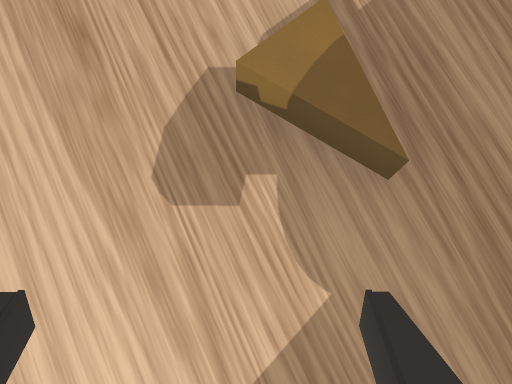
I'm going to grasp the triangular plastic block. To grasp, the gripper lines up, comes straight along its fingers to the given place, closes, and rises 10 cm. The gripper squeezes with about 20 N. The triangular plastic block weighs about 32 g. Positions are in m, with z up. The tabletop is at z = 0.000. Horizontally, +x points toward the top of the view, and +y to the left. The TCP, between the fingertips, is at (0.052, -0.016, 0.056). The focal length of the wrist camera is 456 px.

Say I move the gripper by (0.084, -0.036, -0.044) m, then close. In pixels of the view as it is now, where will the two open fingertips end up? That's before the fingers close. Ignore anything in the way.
(205, 86) and (411, 89)

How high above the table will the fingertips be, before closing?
0.012 m

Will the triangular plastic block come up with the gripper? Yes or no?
Yes

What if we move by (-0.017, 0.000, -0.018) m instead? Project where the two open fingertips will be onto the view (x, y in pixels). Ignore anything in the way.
(52, 374) and (348, 372)

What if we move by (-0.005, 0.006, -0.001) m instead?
(2, 331) and (336, 330)
